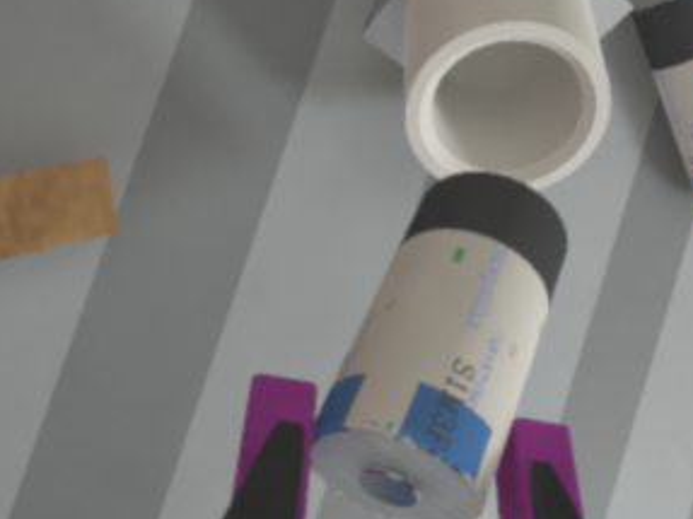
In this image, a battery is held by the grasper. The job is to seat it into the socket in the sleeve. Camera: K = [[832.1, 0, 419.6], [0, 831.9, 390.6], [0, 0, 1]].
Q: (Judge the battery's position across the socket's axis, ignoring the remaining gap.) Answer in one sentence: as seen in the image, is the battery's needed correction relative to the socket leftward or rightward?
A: Its needed correction is rightward.
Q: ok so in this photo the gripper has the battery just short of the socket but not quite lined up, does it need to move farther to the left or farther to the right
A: farther to the right
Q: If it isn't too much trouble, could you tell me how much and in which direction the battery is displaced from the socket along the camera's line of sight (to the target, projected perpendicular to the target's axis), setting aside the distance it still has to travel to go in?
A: 8.1 mm away from the camera
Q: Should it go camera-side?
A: Yes.
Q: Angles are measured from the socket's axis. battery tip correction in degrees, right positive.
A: -20
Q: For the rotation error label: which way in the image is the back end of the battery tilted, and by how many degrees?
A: Left, 20°
